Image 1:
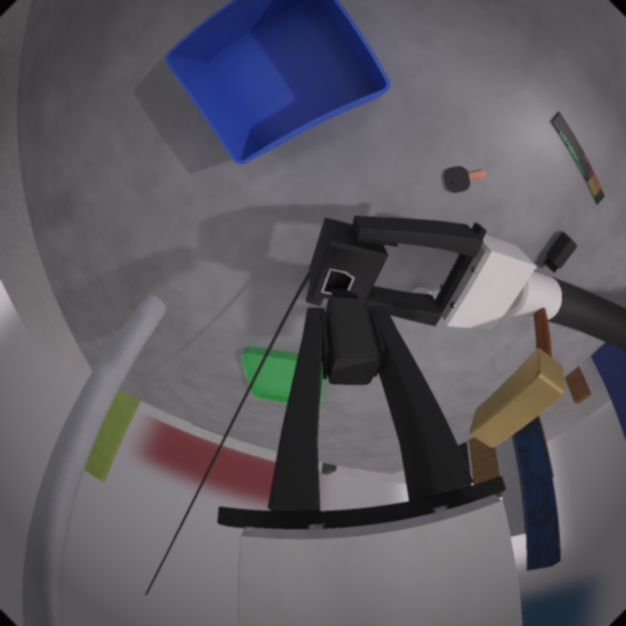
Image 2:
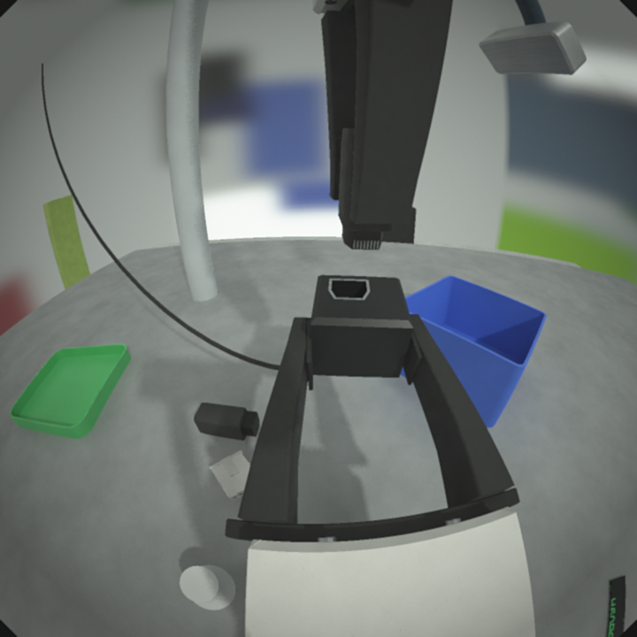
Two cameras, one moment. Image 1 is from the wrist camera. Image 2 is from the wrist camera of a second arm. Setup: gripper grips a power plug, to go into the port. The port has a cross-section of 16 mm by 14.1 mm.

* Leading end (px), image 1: [342, 301]
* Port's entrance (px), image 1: [338, 283]
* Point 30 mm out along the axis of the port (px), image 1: [343, 319]
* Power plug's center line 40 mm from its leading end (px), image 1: [352, 362]
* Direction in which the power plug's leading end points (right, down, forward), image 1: [-0.03, -0.66, 0.75]
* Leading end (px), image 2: [362, 242]
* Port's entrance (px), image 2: [349, 288]
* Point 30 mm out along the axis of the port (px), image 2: [351, 224]
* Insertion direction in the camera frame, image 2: [0.02, 0.77, 0.64]
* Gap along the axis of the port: 21.6 mm
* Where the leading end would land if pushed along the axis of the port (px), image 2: [359, 287]
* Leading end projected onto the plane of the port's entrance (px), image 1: [338, 276]
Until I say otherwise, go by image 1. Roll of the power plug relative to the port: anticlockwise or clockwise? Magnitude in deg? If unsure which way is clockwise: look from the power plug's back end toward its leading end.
Anticlockwise, 7°
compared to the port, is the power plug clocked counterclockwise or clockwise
counterclockwise
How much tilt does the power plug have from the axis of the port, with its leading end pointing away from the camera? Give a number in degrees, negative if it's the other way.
2
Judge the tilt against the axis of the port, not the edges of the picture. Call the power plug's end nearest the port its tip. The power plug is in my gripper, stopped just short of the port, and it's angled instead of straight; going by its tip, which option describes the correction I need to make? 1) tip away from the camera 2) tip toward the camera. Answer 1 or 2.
2
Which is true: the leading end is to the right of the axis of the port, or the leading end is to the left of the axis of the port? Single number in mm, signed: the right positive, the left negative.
0.6
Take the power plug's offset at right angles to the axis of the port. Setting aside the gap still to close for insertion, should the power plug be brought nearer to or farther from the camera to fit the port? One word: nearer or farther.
farther
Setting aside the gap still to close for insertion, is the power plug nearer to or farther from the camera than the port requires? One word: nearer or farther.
nearer
